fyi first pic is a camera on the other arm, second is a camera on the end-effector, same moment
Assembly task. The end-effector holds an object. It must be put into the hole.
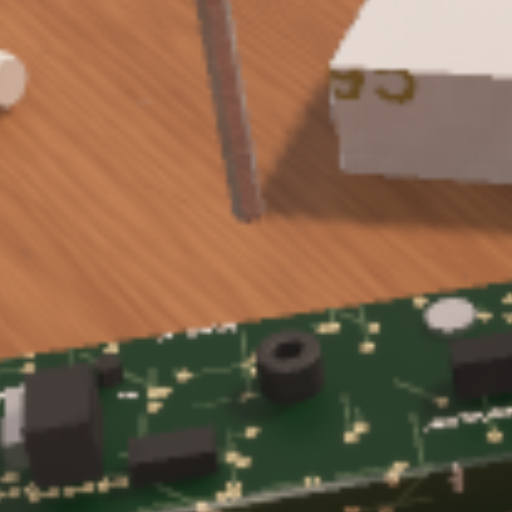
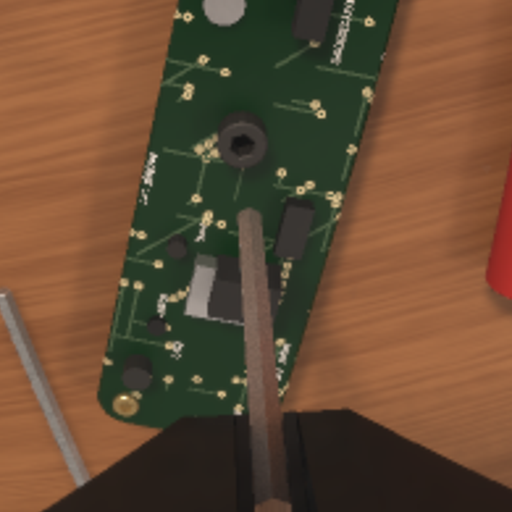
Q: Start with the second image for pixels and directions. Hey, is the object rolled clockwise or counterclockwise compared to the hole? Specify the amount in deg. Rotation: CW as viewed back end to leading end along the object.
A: Can't tell exactly from this view: somewhere between 6° counterclockwise and 36° counterclockwise. I'd look again from closer, or from another side.
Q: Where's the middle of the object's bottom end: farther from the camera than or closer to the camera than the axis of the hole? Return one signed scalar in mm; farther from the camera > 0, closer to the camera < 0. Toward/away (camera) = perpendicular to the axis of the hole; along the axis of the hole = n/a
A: 2.0
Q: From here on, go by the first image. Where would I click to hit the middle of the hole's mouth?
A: (287, 348)
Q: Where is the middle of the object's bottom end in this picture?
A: (248, 215)
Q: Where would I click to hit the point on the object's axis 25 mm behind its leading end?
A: (215, 17)
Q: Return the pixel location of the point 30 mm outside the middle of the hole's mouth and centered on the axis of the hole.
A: (251, 132)
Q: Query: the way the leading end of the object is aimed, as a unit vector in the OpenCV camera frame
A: [0.04, 0.80, 0.60]
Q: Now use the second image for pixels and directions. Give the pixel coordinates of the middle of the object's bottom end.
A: (249, 218)
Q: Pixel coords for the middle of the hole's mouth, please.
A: (242, 146)
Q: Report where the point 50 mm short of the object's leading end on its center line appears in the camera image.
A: (268, 463)
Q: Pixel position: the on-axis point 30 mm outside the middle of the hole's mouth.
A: (245, 240)
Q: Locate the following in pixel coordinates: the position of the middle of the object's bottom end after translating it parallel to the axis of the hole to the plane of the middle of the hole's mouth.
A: (246, 158)
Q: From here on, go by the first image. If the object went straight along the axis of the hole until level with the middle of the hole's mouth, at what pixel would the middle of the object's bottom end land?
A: (273, 356)
